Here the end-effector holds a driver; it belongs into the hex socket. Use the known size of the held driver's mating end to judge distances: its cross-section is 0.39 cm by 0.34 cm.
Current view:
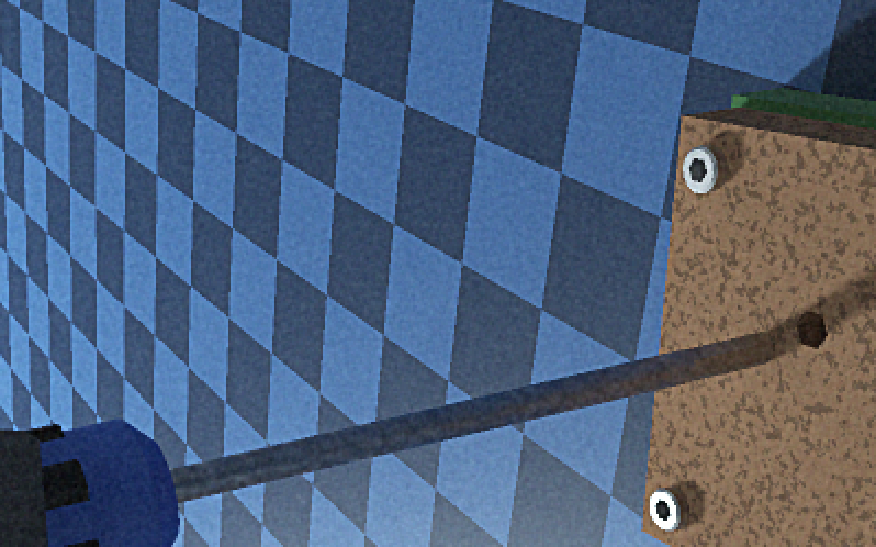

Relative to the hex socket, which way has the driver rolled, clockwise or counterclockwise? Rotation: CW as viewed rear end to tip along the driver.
Clockwise

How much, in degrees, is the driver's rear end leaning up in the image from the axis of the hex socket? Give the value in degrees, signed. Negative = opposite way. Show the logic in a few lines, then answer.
Tip at (764, 347)
50 mm back along its center line: (357, 443)
If it were straight, that would be at (372, 418)
The difference has a component of 22.1 px down in the image
At about 8.97 px/mm, that's 22.1 / 8.97 = 2.5 mm
Its rear end leans asin(2.5 / 50) = 3° that way, so its tip points up in the image
=> -3

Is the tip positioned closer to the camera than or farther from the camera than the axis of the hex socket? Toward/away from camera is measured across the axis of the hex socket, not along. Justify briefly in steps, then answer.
Tip at (764, 347), hex socket at (811, 329)
Gap along the axis ≈ 0.3 mm
Pushed straight in, it lands at (767, 347)
Its miss has a component of 46.6 px farther from the camera
Scale that way ≈ 6.79 px/mm
Offset = 46.6 / 6.79 = 6.9 mm
=> Farther

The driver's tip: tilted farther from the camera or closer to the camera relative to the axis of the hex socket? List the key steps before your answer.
Tip at (764, 347)
50 mm back along its center line: (357, 443)
If it were straight, that would be at (372, 418)
The difference has a component of 22.2 px farther from the camera
At about 4.37 px/mm, that's 22.2 / 4.37 = 5.1 mm
Its rear end leans asin(5.1 / 50) = 6° that way, so its tip points closer to the camera
=> Closer
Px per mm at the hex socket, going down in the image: 9.0
